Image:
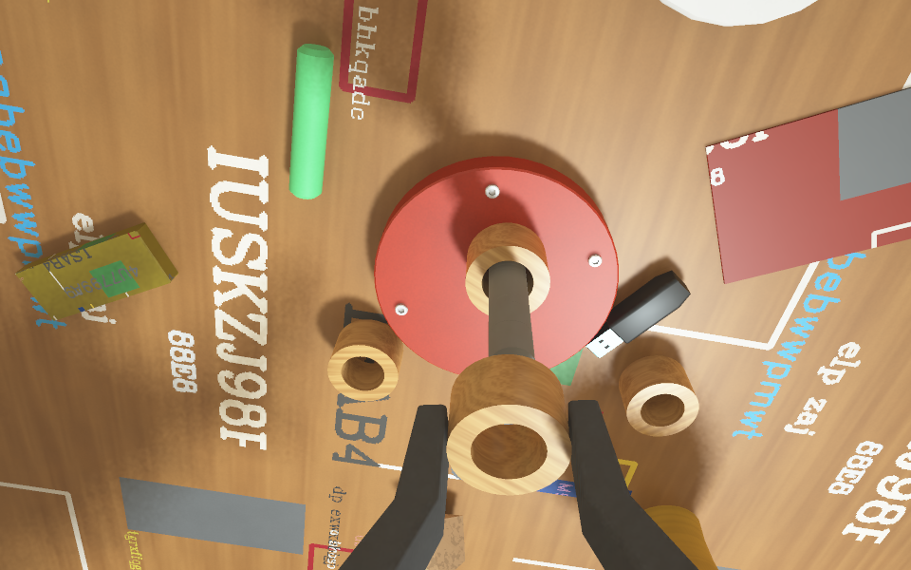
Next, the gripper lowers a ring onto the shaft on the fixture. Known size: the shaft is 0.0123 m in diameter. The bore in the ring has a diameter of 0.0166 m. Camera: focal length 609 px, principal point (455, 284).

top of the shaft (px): (511, 366)
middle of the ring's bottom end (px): (506, 398)
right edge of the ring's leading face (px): (563, 397)
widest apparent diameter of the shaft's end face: 47 px
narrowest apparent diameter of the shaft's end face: 37 px
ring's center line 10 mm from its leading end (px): (507, 428)
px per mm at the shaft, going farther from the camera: 3.1
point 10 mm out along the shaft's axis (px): (513, 391)
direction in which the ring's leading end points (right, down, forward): [0.05, -0.51, 0.86]
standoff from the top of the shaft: 13.3 mm
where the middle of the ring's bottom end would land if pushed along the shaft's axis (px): (505, 364)
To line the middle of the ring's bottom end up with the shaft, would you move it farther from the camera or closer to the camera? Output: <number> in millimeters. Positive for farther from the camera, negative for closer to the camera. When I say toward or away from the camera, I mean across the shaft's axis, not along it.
0.6
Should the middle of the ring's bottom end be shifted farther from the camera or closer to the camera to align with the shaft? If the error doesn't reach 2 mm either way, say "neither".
neither
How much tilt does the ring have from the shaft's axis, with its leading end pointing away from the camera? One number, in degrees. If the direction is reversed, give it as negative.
-0.1
